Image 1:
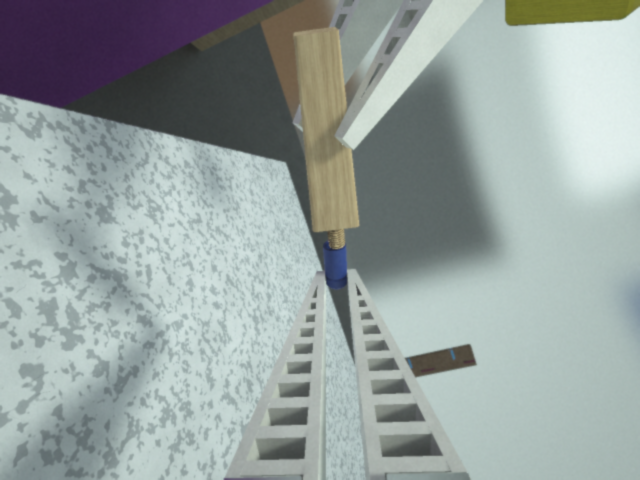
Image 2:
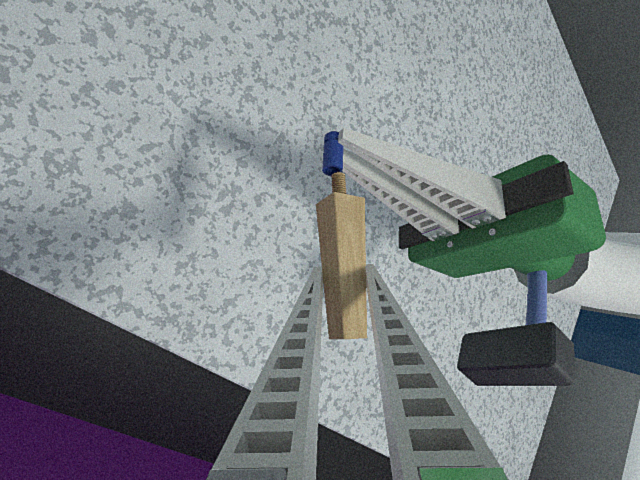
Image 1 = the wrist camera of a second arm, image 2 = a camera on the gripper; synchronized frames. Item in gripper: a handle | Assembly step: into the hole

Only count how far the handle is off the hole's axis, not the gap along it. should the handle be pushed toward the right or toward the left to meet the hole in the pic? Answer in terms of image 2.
toward the left
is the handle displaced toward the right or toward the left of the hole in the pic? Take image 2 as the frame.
toward the right
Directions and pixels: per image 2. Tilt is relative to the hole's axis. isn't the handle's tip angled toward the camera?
yes
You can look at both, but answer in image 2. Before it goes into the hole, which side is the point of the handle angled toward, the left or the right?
It's angled toward the left.
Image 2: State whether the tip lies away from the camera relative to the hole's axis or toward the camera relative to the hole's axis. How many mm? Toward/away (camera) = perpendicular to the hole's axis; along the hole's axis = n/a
Away, 0.6 mm
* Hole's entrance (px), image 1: [334, 245]
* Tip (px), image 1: [337, 244]
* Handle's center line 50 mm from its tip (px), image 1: [326, 142]
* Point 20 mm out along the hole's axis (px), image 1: [331, 207]
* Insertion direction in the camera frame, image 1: [0.08, 0.87, 0.48]
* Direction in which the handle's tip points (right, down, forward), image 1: [0.11, 0.80, 0.59]
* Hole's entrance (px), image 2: [332, 171]
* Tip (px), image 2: [338, 175]
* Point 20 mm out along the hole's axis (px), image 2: [330, 203]
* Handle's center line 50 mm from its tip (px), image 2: [343, 264]
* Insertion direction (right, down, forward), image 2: [0.05, -0.93, 0.35]
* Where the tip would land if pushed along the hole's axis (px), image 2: [338, 171]
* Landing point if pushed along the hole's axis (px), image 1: [337, 248]
